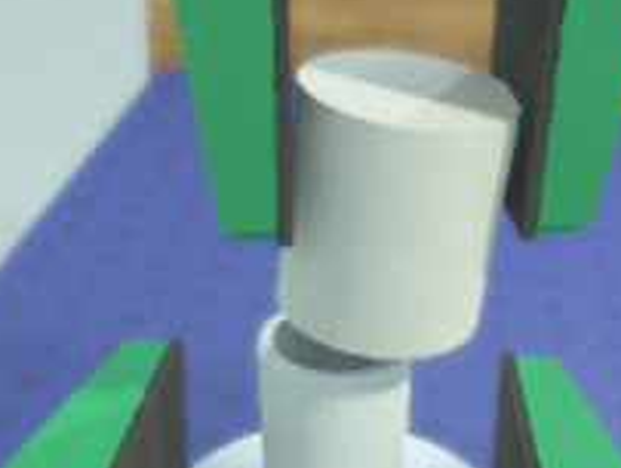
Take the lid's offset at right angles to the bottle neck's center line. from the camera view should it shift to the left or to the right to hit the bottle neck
to the left
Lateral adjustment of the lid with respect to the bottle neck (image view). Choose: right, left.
Left
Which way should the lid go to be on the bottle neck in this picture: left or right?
left
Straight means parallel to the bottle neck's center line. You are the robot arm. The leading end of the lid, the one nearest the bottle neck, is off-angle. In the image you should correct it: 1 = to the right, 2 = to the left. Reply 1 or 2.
1
